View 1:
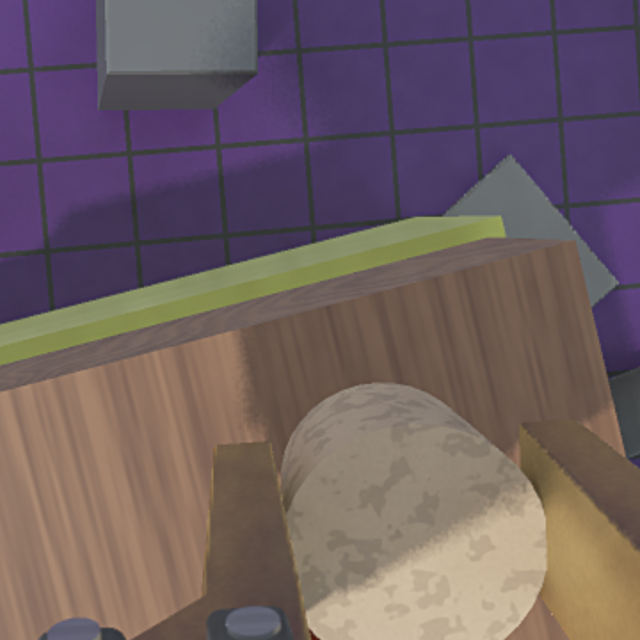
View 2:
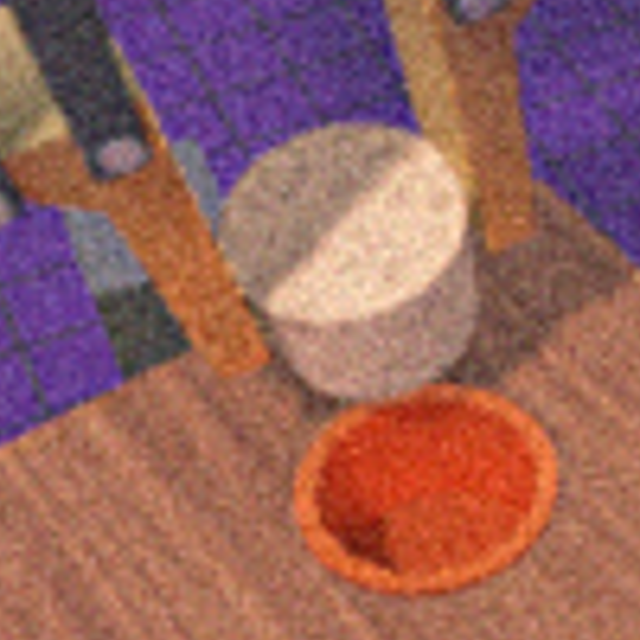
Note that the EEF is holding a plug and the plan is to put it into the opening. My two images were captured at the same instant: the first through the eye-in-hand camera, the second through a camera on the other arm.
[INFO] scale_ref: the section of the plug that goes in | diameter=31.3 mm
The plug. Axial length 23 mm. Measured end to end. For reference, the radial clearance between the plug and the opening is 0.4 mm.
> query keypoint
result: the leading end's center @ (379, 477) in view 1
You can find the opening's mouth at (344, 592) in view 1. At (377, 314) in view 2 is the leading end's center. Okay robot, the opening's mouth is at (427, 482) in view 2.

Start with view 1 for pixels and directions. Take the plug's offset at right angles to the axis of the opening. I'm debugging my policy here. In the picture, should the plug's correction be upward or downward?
Downward

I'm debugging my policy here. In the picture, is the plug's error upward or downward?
Upward

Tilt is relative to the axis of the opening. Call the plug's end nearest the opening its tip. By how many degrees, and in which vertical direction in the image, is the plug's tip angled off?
8° up

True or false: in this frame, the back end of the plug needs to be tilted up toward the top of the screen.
True
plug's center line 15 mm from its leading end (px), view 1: (400, 522)
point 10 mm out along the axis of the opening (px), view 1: (362, 617)
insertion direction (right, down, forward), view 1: [-0.09, -0.03, 1.00]
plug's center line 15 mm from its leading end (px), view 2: (355, 254)
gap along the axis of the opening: 13.4 mm
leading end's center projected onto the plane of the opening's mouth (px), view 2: (389, 374)
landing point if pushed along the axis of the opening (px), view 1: (353, 456)
